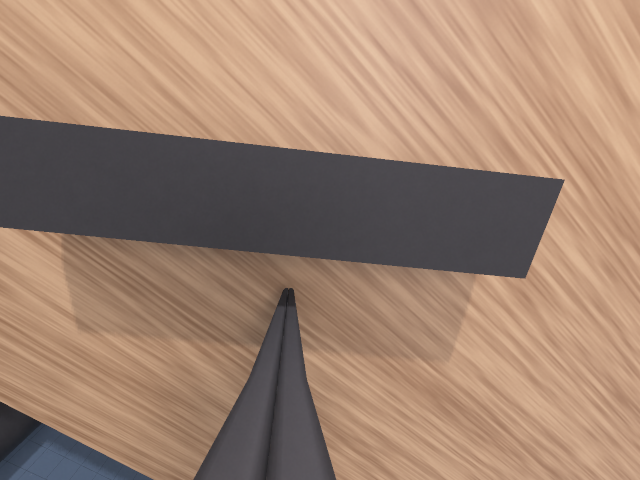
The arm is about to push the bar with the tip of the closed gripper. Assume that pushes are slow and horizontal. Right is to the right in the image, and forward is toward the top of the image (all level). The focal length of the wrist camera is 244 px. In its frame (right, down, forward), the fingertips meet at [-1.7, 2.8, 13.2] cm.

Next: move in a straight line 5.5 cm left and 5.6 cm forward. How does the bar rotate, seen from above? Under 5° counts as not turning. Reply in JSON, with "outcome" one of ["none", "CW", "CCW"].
{"outcome": "CW"}

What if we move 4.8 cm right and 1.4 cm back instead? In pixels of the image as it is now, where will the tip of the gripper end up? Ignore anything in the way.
[375, 314]
